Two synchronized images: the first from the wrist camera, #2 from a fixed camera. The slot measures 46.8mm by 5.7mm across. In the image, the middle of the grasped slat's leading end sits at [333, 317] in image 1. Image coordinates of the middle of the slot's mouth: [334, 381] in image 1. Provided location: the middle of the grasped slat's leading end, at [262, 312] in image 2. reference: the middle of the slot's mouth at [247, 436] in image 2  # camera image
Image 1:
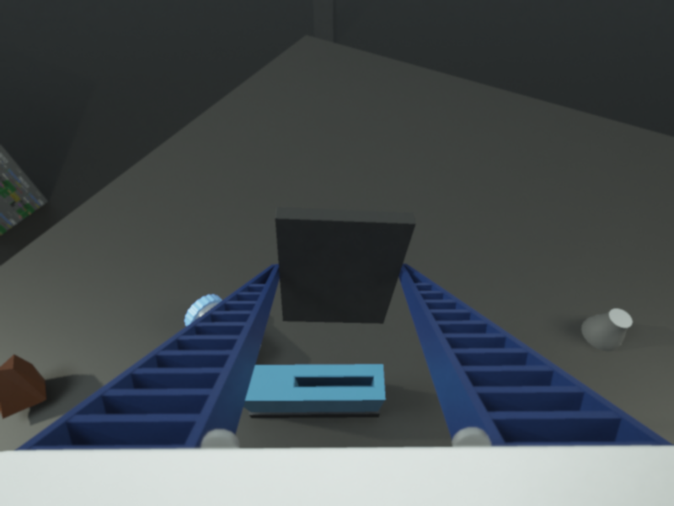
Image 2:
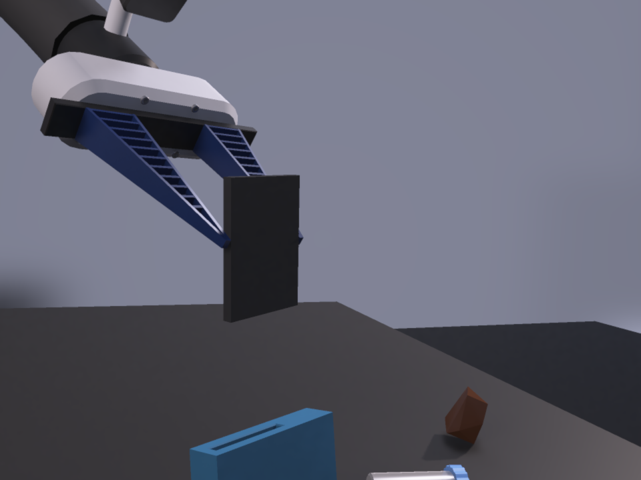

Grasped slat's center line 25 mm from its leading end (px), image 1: [337, 287]
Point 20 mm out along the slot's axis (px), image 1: [334, 373]
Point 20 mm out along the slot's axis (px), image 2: [245, 397]
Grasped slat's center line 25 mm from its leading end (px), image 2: [262, 263]
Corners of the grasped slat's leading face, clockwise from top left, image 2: [223, 320], [290, 303], [297, 305], [230, 323]
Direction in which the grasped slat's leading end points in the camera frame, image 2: [-0.02, 0.99, 0.15]
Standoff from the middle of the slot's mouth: 63.8 mm
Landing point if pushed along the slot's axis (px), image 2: [269, 440]
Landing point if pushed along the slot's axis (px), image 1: [334, 354]

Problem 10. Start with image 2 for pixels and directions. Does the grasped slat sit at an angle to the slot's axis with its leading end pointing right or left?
Left

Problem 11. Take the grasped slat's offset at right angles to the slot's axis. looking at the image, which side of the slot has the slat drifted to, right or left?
right

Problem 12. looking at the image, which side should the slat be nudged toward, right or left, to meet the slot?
left

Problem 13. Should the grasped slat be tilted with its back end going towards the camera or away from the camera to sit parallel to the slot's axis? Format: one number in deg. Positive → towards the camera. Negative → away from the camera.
-10

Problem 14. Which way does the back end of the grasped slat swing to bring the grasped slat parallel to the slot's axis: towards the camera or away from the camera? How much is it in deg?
10° away

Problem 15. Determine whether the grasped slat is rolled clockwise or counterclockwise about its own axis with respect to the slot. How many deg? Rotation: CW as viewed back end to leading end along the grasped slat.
0°

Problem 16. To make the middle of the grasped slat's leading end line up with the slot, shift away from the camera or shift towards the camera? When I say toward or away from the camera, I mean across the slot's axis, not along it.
Away

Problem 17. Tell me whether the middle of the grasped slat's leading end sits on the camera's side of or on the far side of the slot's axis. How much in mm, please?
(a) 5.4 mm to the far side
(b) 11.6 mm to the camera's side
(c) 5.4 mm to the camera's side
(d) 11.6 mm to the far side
b
